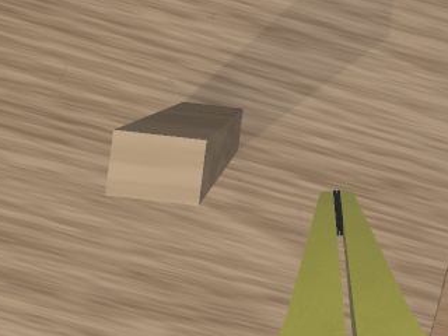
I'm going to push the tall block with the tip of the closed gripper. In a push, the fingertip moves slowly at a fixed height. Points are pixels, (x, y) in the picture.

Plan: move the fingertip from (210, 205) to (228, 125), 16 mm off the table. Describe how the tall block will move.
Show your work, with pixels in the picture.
In the picture, it goes mostly up.
The center of mass is at (189, 142). Projected to the push's height, it's at (205, 129).
The push's line passes right of the center of mass.
Pushing up, right of the center of mass, turns it counterclockwise.
Answer: It slides, and turns counterclockwise by about 40° (seen from above).
